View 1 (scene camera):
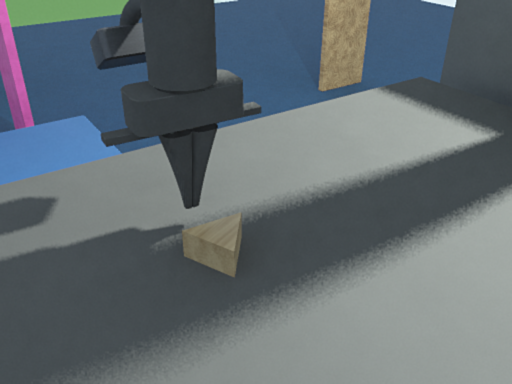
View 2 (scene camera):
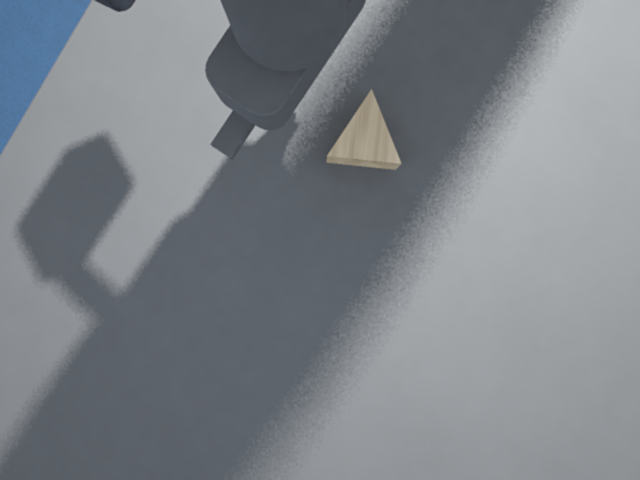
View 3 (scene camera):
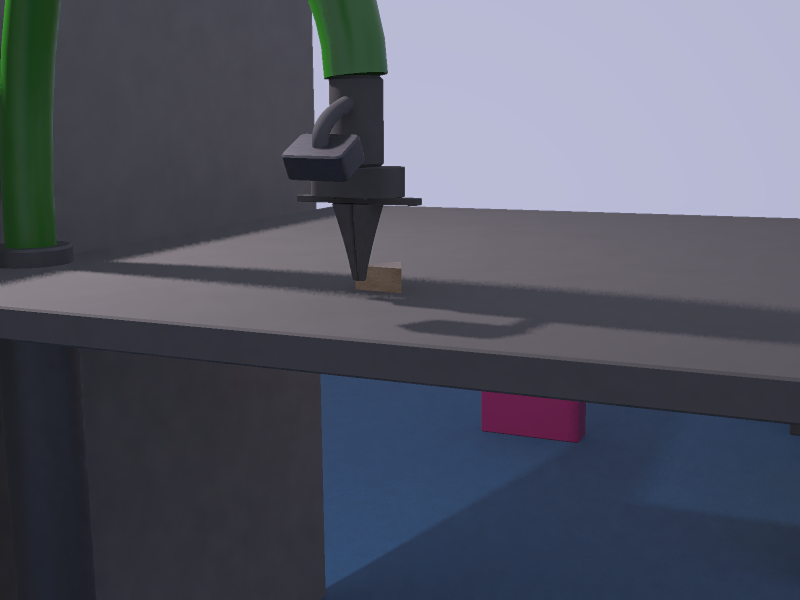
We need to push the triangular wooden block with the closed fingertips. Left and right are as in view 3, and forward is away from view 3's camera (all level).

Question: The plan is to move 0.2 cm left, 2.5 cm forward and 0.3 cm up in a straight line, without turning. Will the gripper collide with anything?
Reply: No
